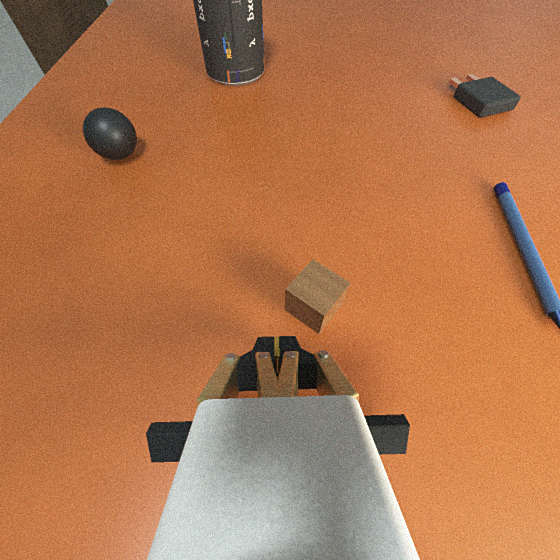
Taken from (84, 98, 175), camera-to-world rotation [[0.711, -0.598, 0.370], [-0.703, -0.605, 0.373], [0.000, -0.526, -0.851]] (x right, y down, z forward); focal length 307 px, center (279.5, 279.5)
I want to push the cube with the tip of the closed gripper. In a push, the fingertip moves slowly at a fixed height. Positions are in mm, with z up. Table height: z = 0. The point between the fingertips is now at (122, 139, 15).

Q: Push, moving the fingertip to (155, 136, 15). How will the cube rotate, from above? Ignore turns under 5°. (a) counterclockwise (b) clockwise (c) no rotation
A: a
